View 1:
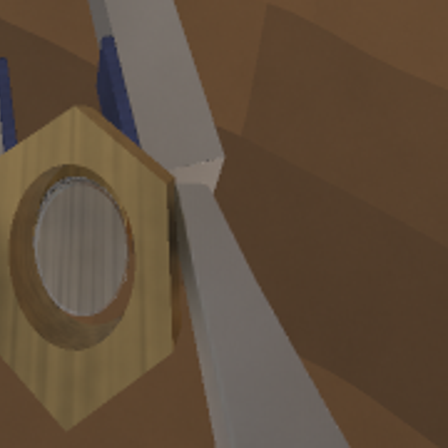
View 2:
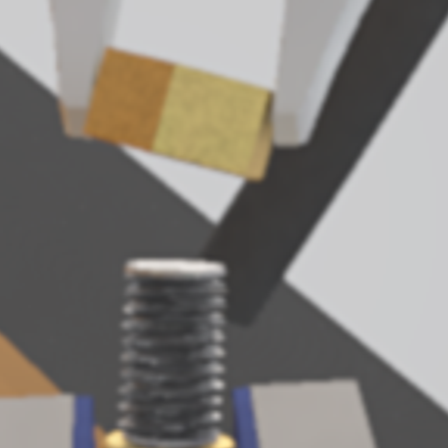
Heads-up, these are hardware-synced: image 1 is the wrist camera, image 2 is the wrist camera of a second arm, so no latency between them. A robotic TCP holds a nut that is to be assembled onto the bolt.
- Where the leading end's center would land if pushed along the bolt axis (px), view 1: (85, 227)
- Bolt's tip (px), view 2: (175, 265)
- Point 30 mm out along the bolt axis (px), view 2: (183, 5)
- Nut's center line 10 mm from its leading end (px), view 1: (71, 251)
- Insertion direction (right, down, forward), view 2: [-0.03, 1.00, 0.06]
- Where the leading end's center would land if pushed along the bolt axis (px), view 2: (169, 266)
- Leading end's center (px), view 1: (89, 237)
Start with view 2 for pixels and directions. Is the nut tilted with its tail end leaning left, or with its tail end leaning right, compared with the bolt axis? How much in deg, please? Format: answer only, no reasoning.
13° right
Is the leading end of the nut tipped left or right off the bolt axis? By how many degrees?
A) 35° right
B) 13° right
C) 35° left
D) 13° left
D
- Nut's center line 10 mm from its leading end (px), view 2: (196, 72)
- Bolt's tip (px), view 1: (82, 246)
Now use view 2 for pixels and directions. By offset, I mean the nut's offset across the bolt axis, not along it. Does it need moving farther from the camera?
Yes.
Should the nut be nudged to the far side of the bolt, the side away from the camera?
Yes
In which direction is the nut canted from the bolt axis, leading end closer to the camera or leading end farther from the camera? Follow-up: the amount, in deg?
0°
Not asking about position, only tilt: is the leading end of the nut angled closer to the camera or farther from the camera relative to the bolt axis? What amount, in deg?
0°
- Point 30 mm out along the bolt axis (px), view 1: (94, 282)
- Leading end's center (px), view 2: (173, 157)
